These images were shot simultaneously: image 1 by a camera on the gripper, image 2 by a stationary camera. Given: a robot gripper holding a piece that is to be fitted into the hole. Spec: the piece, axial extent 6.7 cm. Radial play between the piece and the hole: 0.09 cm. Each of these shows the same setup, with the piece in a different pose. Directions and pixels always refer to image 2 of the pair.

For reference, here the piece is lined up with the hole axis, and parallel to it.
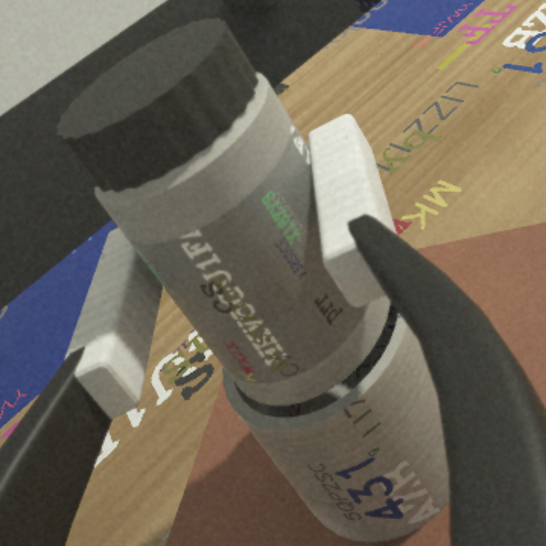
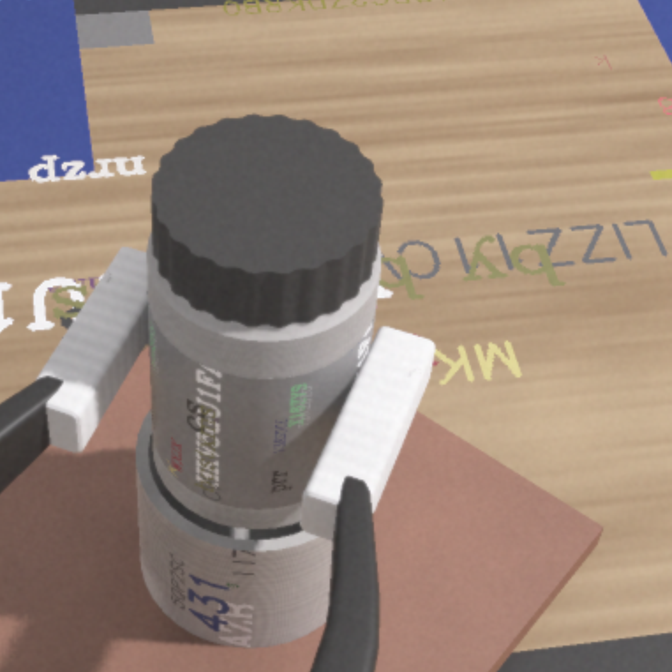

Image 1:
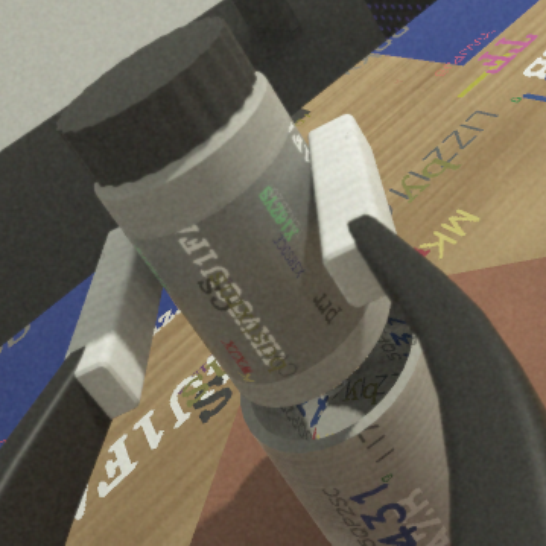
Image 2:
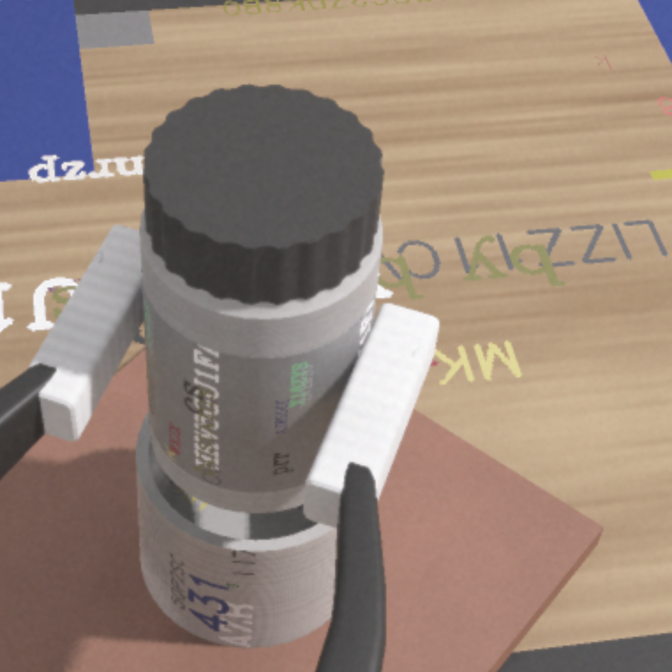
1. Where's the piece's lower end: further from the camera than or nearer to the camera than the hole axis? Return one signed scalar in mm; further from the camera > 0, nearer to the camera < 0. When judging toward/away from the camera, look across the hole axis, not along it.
-2.3
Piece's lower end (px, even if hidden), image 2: [254, 432]
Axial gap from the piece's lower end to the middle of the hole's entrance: 8.6 mm

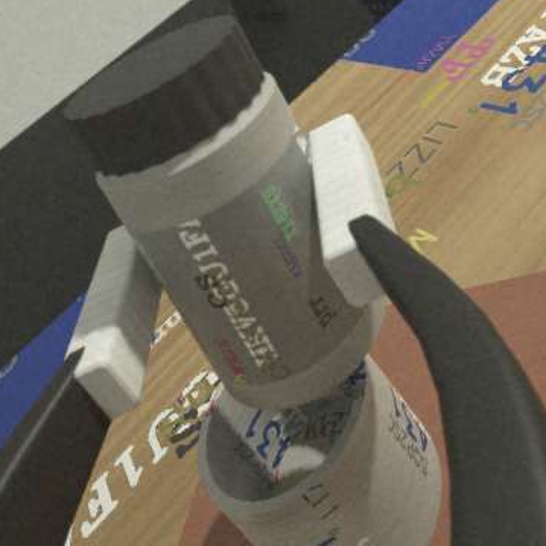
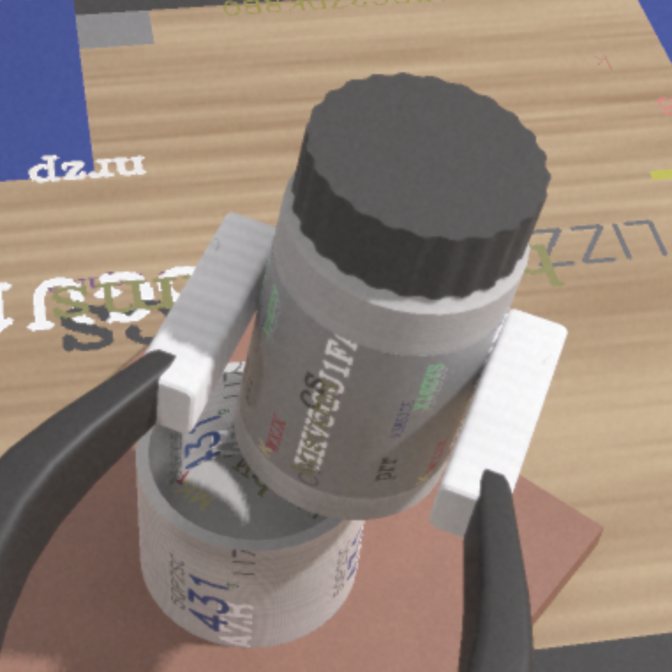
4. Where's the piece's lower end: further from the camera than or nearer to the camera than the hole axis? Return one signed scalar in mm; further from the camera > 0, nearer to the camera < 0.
-7.7
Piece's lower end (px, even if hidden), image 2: [339, 437]
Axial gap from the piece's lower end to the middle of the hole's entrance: 16.3 mm

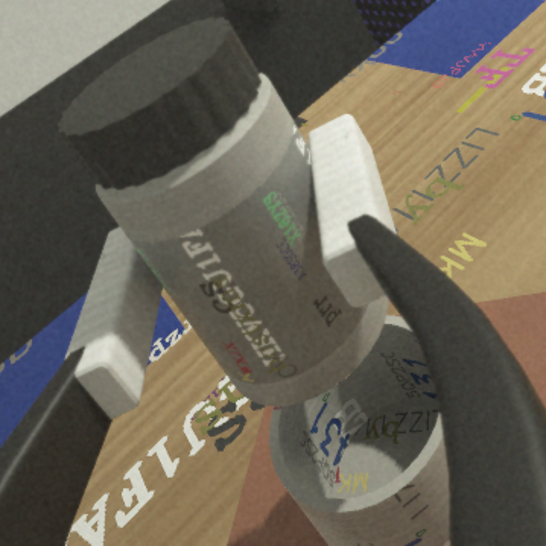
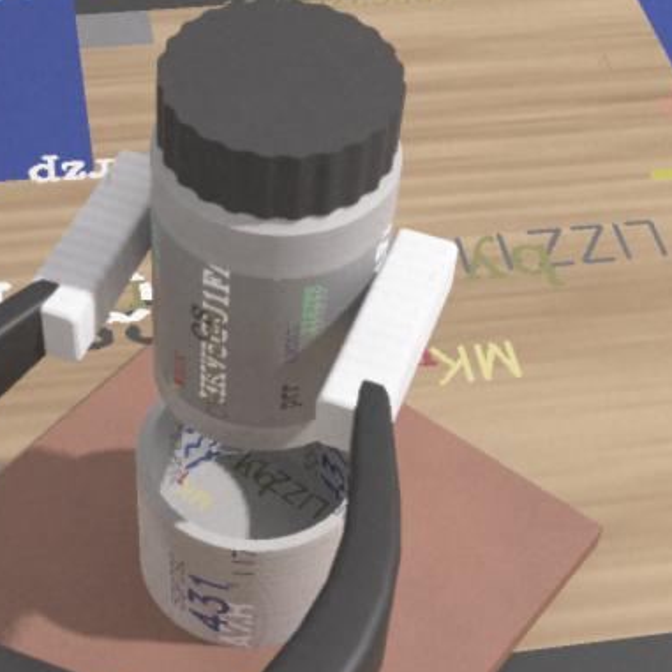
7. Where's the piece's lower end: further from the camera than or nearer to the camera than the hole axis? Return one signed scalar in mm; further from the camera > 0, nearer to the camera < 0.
0.3
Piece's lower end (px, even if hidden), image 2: [260, 371]
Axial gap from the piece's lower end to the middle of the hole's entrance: 23.0 mm

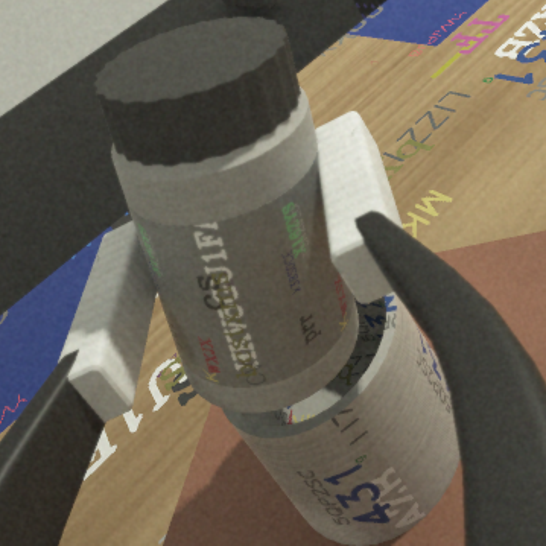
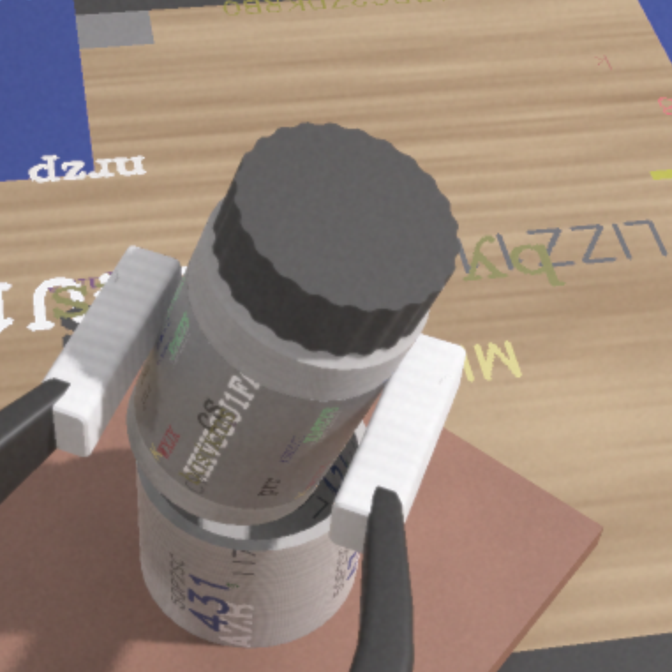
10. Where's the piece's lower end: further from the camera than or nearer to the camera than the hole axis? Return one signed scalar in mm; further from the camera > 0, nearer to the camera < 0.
-1.6
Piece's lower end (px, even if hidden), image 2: [224, 438]
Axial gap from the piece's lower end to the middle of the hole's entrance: 5.8 mm
